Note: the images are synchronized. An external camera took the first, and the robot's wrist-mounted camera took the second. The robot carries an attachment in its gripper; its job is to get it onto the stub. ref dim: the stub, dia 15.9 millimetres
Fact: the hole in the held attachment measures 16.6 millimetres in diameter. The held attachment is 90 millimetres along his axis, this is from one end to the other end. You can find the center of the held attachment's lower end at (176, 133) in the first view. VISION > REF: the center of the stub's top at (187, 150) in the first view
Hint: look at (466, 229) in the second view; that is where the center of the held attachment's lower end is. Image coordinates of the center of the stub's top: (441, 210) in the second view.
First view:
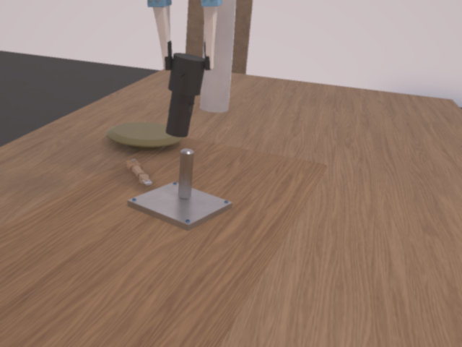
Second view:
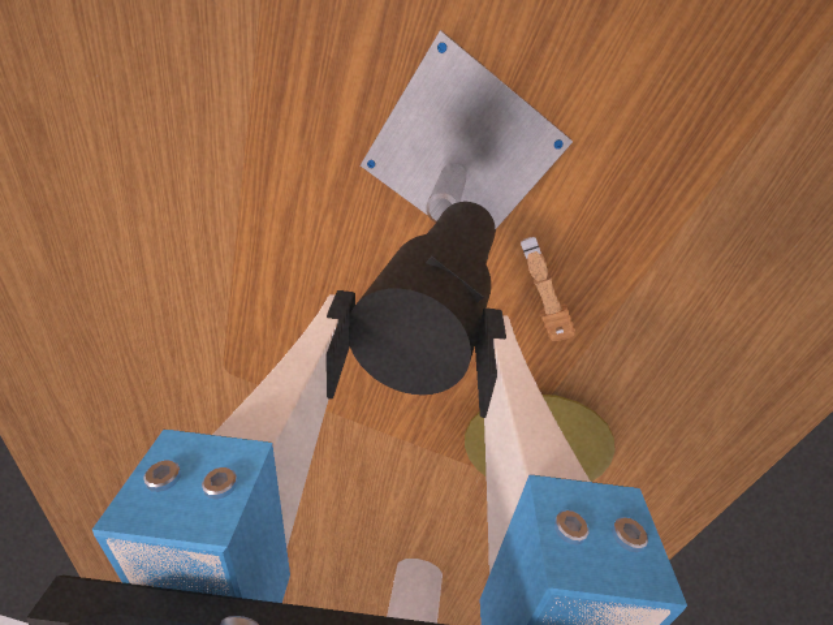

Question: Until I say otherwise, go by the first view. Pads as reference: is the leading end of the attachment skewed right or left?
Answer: left
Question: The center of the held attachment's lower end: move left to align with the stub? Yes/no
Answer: no
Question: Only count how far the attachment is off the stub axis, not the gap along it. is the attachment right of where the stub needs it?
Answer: no
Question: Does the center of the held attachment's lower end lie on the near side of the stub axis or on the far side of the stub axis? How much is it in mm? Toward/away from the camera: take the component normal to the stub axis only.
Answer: far side, 2.6 mm
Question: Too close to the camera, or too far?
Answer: Too far.
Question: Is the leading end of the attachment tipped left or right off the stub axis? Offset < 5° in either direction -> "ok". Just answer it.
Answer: left
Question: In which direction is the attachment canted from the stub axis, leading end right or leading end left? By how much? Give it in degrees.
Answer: left, 6.5°
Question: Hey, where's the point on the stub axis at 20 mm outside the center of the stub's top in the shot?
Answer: (188, 133)
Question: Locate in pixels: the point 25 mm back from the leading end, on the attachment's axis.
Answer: (180, 113)
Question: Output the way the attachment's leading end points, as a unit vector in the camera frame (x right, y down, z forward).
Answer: [-0.20, 0.92, 0.35]
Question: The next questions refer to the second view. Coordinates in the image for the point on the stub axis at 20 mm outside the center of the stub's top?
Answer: (436, 225)
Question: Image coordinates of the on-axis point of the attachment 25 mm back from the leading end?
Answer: (454, 252)
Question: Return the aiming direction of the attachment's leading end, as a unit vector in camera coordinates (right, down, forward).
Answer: [0.29, -0.53, 0.80]
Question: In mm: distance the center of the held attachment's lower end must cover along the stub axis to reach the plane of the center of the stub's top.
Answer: 18.6 mm
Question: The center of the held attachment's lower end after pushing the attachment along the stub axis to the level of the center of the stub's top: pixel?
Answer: (469, 215)
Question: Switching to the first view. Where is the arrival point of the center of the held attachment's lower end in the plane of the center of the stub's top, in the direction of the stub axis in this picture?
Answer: (175, 148)
